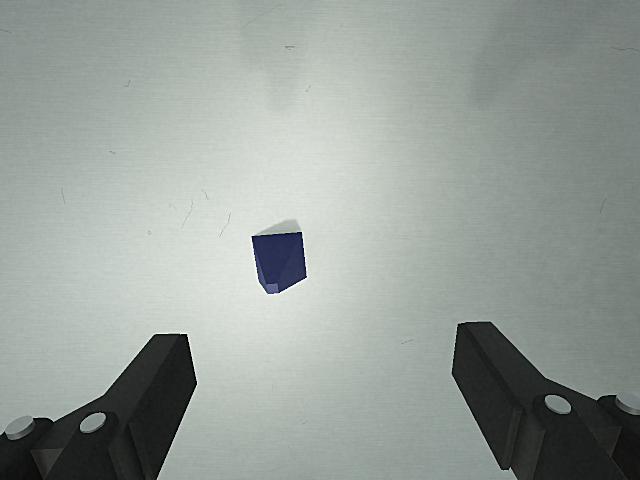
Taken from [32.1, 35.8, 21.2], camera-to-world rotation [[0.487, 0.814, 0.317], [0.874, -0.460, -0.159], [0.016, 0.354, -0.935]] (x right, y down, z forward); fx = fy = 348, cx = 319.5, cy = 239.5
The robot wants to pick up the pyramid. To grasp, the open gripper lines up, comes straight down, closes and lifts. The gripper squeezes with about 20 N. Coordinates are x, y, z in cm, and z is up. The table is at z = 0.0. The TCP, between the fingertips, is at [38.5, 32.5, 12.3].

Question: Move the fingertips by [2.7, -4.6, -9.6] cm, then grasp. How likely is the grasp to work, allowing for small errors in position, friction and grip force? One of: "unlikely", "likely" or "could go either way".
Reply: unlikely

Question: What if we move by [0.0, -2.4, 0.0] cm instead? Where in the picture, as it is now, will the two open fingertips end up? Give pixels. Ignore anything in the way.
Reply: [131, 389] and [382, 379]

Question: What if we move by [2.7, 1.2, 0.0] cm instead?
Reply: [271, 401] and [517, 391]

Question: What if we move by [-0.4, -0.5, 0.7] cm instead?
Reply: [163, 373] and [443, 362]

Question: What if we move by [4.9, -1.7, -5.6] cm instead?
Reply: [257, 366] and [415, 360]

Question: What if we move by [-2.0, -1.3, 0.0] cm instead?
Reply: [116, 329] and [388, 319]

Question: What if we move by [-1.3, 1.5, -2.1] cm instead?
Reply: [225, 274] and [457, 265]

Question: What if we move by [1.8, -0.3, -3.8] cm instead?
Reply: [241, 332] and [429, 325]
